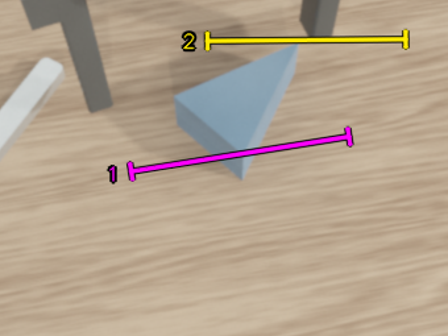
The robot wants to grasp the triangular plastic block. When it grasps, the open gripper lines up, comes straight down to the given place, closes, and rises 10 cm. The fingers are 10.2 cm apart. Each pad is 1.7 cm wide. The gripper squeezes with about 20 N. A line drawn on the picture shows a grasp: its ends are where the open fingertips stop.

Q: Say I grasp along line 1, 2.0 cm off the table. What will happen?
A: It slips out as the fingers close.
